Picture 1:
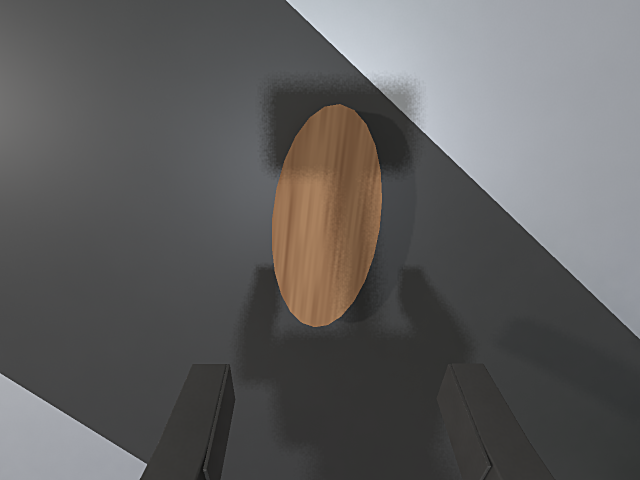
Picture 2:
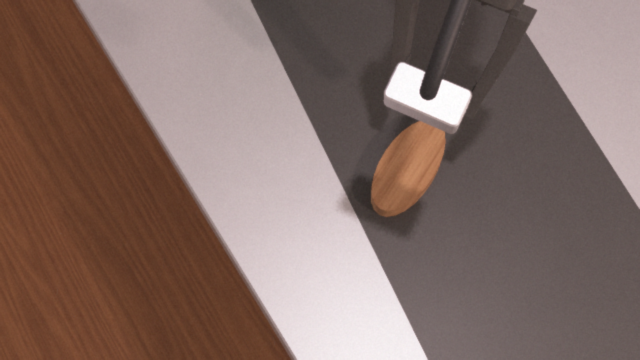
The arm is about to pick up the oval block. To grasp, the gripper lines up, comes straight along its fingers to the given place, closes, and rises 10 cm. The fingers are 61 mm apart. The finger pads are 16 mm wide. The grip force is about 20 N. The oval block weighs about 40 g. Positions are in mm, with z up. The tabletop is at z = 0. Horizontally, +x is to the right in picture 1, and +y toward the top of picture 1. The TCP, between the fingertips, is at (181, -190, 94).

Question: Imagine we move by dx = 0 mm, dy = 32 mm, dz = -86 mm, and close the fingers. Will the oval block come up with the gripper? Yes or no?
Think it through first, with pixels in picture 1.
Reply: Open fingertips: (263, 221) and (385, 222)
Their height above the table: 8 mm
Way in: clear.
The fingers overlap it by 10 mm from their tips.
Width at the pads: 51 mm
Once gripped, the pads press on it head-on.
Weight: about 40 g
Center of mass: (325, 220)
The pads can hold that.
Answer: Yes
